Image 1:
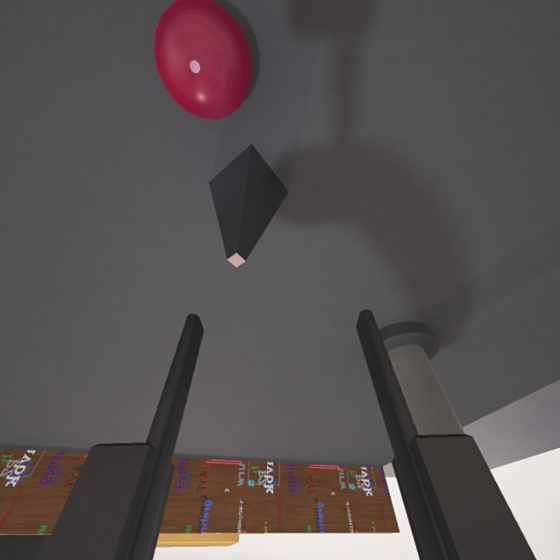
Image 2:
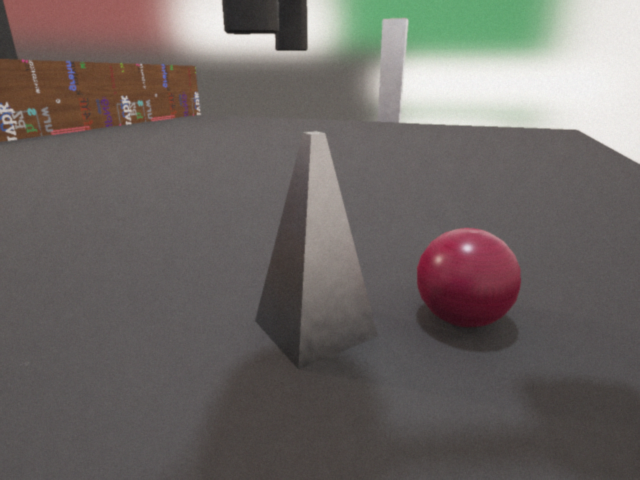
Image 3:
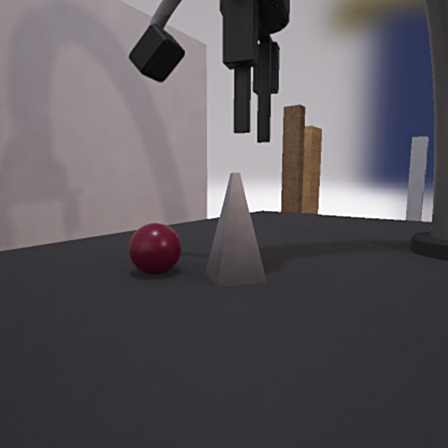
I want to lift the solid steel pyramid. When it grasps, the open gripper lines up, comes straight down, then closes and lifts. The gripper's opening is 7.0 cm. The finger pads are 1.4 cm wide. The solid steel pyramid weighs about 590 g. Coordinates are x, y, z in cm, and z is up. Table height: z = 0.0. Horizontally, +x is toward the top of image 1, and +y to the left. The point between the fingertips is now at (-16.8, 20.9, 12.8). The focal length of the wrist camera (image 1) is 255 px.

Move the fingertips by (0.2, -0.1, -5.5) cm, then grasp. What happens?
A finger catches its edge, and pushes it aside.

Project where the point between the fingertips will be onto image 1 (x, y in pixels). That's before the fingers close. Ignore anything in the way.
(279, 247)

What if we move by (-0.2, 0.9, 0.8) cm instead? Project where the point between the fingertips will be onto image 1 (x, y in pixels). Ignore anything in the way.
(258, 339)

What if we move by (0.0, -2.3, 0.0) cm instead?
(331, 320)

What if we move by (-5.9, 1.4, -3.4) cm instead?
(258, 336)

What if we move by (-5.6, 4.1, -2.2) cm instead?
(216, 350)

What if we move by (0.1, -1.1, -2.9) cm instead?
(299, 275)

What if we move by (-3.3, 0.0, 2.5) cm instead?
(280, 408)

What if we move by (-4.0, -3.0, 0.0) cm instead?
(334, 366)

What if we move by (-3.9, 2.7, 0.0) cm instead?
(230, 367)
